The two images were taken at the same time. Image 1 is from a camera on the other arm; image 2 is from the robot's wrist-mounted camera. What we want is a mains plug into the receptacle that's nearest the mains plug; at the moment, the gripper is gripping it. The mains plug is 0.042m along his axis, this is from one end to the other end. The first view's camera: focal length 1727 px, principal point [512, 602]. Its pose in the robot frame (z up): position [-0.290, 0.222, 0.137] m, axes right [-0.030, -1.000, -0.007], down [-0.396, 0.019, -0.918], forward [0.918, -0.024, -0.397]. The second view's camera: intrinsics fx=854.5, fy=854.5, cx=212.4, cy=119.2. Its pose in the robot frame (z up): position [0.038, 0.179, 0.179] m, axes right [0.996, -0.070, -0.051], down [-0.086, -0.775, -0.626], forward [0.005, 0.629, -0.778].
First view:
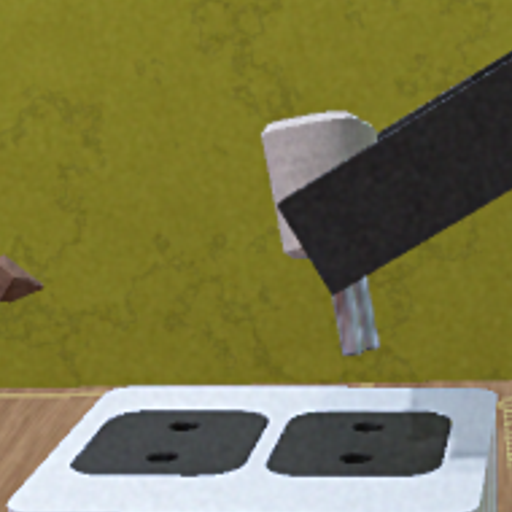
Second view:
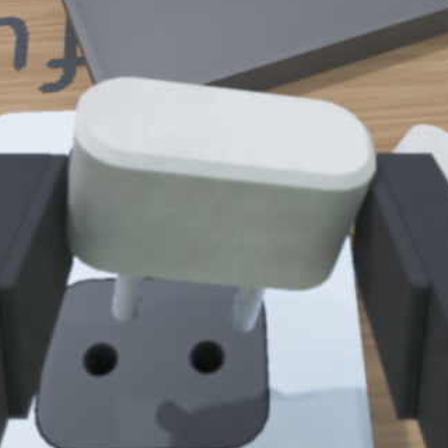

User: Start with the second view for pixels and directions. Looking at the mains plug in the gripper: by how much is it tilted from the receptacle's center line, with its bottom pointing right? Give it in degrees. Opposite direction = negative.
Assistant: -14
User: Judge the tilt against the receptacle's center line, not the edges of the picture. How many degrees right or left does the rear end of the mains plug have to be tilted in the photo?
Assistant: 14° left.
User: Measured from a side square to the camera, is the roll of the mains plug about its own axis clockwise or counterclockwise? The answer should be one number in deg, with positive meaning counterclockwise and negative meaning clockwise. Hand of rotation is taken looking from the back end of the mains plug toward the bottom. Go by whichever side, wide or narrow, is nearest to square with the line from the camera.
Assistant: 10
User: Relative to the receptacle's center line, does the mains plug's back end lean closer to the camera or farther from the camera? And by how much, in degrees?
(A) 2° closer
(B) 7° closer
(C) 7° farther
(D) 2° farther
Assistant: C
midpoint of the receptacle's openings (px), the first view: [362, 442]
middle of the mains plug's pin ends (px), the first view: [362, 352]
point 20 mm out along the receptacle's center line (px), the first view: [357, 339]
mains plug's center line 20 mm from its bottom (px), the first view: [342, 246]
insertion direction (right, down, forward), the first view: [0.01, 0.92, 0.40]
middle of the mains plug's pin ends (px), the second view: [183, 317]
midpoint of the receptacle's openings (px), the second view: [153, 358]
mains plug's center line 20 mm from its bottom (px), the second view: [202, 236]
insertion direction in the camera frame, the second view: [0.05, 0.63, 0.78]
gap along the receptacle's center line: 15.8 mm
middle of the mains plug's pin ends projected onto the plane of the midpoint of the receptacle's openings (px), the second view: [190, 357]
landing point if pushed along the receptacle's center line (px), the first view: [365, 431]
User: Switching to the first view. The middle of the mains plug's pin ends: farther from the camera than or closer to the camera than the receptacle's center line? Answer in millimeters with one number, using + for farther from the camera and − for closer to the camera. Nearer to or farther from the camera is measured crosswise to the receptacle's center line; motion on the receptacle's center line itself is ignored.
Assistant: 6.5
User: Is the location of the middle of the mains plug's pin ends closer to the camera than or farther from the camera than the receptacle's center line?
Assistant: farther
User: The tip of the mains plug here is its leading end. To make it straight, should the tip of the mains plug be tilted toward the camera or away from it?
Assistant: The tip should be tilted 14° away from the camera.
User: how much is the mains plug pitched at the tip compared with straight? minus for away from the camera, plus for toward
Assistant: +14°
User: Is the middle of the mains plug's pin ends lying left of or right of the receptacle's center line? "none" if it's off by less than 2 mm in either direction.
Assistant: none
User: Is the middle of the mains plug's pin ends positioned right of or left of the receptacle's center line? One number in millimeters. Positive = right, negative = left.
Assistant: 0.8
